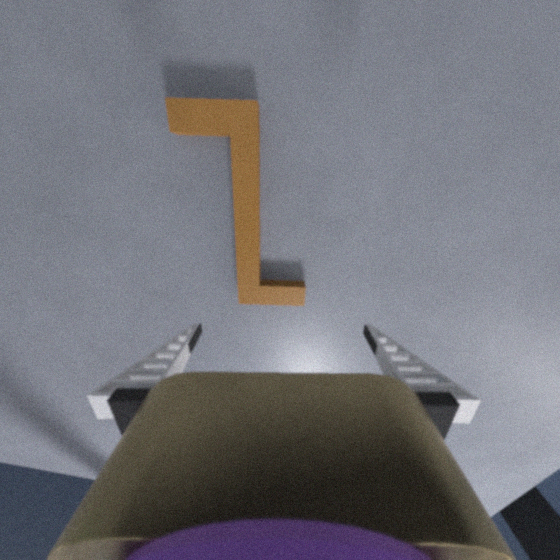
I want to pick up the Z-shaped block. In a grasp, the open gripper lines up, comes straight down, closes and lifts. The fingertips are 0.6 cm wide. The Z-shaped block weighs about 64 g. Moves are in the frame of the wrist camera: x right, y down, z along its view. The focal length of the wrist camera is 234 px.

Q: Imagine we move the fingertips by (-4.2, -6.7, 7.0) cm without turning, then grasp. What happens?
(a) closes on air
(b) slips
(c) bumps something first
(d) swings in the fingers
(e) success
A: e

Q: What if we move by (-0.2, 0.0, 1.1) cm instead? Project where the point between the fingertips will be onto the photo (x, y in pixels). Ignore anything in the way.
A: (278, 324)

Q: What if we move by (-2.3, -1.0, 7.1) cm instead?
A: (255, 300)
